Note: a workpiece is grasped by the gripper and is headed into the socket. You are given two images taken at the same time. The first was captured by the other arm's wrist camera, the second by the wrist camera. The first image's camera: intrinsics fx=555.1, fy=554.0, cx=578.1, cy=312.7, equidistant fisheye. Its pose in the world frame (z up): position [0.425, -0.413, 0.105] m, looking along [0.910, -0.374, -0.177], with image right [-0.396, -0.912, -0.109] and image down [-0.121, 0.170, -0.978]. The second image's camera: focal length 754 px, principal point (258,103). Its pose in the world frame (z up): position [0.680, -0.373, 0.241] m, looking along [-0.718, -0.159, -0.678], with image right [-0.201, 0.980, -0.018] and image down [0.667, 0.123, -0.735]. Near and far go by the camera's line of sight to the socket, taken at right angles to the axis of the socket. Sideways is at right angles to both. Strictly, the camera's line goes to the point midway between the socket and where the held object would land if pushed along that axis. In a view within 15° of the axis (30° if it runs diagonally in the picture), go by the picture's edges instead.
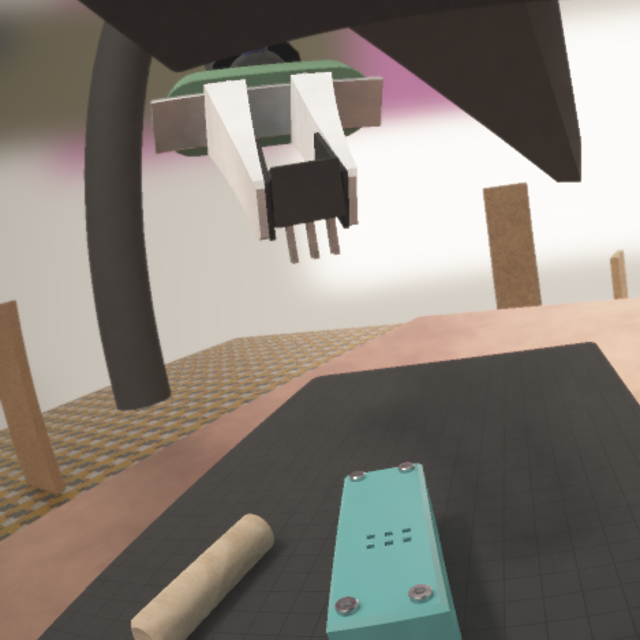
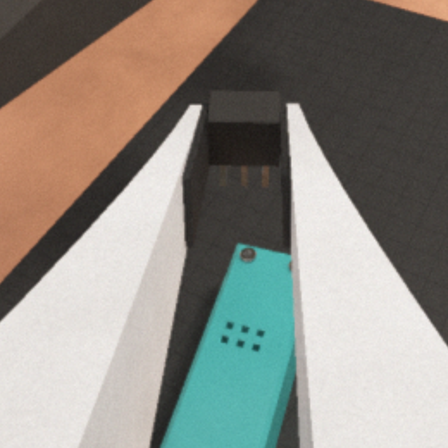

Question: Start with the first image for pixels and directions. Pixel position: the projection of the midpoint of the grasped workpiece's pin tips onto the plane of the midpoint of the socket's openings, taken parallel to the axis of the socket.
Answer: (378,539)
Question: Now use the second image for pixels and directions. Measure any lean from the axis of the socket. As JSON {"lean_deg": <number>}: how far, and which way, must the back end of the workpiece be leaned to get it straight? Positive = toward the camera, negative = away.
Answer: {"lean_deg": 4}
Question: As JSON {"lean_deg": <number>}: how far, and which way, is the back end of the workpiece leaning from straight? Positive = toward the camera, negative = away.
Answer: {"lean_deg": -4}
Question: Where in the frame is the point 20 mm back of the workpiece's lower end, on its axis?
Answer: (244,114)
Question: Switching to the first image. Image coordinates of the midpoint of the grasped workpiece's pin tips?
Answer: (315,258)
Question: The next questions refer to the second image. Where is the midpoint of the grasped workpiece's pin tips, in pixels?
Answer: (244,176)
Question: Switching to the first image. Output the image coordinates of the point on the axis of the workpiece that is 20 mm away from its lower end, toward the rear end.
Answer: (303,174)
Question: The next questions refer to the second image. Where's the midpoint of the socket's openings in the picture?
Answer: (242,335)
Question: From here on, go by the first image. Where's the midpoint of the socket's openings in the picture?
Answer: (388,537)
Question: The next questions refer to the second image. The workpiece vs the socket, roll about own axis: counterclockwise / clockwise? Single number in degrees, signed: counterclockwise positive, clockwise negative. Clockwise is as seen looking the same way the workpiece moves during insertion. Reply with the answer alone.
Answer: 16
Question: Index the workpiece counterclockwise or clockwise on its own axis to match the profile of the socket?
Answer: clockwise
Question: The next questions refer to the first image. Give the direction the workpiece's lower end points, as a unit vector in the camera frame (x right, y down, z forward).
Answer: [0.10, 0.96, 0.25]
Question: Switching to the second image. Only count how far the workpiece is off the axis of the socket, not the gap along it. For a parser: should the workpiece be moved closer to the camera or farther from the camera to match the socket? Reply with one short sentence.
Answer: It should be moved farther from the camera.
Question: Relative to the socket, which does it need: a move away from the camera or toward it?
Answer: away
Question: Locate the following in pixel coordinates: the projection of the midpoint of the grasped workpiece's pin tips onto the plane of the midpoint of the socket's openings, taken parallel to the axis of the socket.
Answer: (251,338)
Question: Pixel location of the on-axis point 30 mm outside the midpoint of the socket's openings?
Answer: (239,280)
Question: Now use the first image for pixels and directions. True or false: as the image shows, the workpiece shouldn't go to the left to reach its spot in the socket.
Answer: True
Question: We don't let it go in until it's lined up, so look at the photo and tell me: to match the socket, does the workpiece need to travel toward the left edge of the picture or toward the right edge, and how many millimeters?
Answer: Toward the right edge, 3.0 mm
